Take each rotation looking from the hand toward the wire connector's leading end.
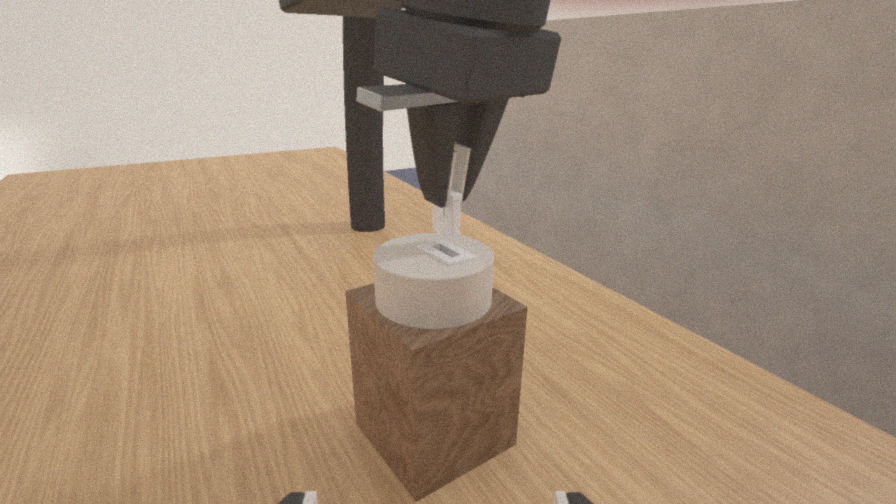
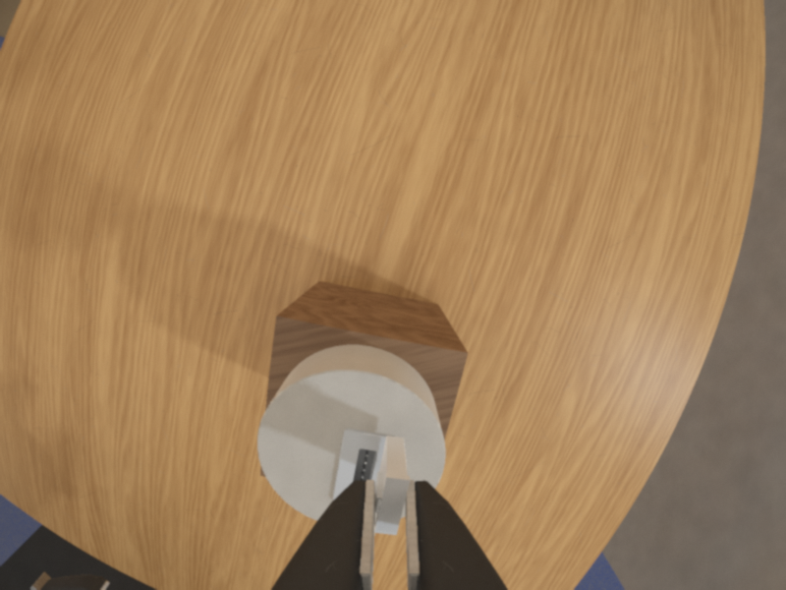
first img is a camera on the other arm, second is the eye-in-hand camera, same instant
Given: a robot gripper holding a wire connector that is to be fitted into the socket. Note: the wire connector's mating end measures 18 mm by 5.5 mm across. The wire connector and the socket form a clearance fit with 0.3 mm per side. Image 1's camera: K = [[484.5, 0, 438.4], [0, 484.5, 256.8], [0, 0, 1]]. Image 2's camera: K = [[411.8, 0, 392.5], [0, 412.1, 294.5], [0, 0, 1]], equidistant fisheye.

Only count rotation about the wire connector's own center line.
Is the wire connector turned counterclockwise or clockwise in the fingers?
Clockwise
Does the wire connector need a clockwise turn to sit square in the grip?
No
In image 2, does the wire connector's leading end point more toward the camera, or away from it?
Away
